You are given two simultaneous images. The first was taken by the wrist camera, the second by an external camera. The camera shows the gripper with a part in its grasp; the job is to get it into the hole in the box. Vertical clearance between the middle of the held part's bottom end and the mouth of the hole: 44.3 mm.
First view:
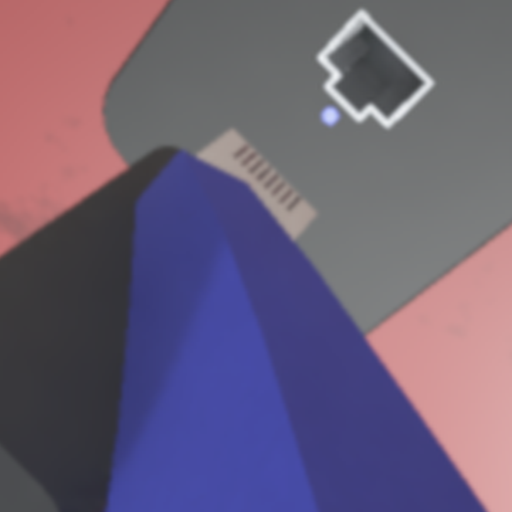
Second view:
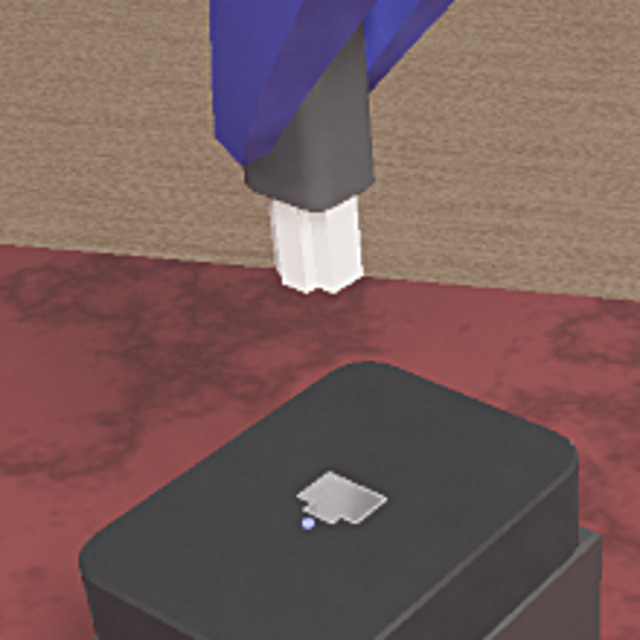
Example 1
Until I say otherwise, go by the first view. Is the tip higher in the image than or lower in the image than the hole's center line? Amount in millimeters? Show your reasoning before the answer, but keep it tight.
Tip at x=254, y=192, hole at x=374, y=70
Gap along the axis ≈ 44.3 mm
Pushed straight in, it lands at x=378, y=76
Its miss has a component of 5.8 px down in the image
Scale that way ≈ 7.62 px/mm
Offset = 5.8 / 7.62 = 0.8 mm
=> Lower, 0.8 mm
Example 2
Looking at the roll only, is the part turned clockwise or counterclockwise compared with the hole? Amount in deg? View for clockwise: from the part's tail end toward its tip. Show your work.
Across its tip, its midline runs from x=212, y=150 to x=295, y=233
Matched to the hole, that would run from x=212, y=150 to x=295, y=233
So it's rolled about 0°
=> 0°
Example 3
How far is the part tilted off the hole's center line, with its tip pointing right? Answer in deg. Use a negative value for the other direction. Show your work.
Tip at x=254, y=192
30 mm back along its center line: x=109, y=327
If it were straight, that would be at x=105, y=330
The difference has a component of 3.9 px right
At about 12.07 px/mm, that's 3.9 / 12.07 = 0.3 mm
Its tail end leans asin(0.3 / 30) = 1° that way, so its tip points left
=> -1
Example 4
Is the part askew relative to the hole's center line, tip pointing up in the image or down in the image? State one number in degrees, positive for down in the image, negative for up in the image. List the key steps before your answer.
Tip at x=254, y=192
30 mm back along its center line: x=109, y=327
If it were straight, that would be at x=105, y=330
The difference has a component of 4.5 px up in the image
At about 11.38 px/mm, that's 4.5 / 11.38 = 0.4 mm
Its tail end leans asin(0.4 / 30) = 1° that way, so its tip points down in the image
=> +1
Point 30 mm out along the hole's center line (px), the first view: x=298, y=139
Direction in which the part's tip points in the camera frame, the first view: [0.47, -0.47, 0.75]
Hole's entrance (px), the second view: x=342, y=497
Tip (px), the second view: x=319, y=274
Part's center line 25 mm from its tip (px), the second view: x=304, y=121
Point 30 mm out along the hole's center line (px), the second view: x=325, y=350
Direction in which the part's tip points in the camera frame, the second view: [-0.01, 0.79, 0.61]
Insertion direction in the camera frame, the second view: [0.00, 0.79, 0.62]
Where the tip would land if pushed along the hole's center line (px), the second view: x=345, y=500
